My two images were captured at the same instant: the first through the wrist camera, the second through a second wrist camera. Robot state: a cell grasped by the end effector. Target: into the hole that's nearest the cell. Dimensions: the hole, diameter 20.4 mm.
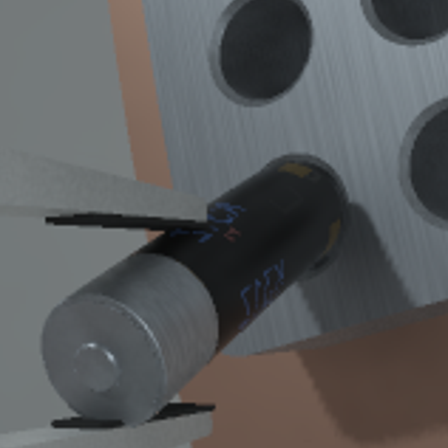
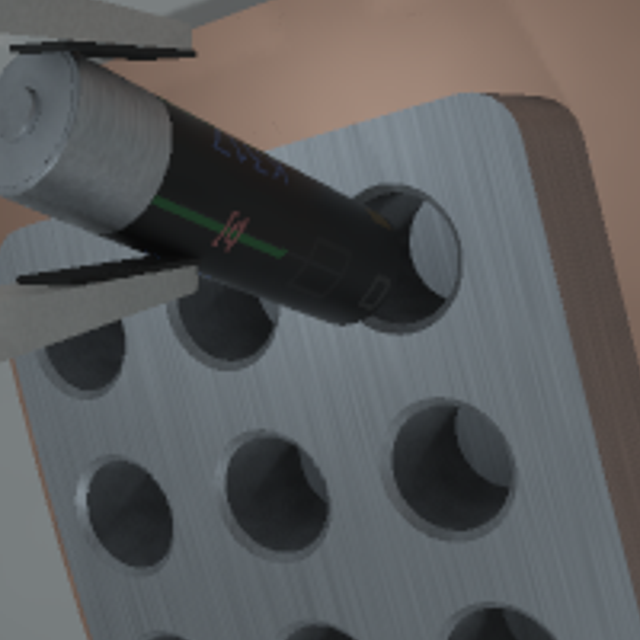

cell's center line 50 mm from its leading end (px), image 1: [156, 318]
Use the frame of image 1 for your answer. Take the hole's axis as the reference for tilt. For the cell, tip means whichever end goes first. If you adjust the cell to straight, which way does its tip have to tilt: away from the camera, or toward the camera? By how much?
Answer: Toward the camera, 11 degrees
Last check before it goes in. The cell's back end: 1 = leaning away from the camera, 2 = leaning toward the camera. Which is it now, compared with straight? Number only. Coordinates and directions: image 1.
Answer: 2
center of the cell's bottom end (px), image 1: [294, 211]
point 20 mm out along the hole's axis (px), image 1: [230, 211]
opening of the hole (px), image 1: [293, 217]
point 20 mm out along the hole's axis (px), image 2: [328, 274]
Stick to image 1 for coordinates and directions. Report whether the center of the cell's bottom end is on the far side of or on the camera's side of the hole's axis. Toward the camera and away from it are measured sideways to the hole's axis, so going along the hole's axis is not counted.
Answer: camera's side
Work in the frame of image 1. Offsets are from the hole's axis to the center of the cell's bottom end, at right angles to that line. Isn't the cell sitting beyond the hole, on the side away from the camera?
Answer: No
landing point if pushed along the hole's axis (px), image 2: [370, 262]
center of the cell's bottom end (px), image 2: [351, 266]
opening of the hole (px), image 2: [393, 259]
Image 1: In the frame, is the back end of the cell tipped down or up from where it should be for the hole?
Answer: down
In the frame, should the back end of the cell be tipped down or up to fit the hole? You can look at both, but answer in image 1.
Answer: up
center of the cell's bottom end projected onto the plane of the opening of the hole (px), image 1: [312, 213]
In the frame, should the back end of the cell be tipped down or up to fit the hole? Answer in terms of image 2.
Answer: down
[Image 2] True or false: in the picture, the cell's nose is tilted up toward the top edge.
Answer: False
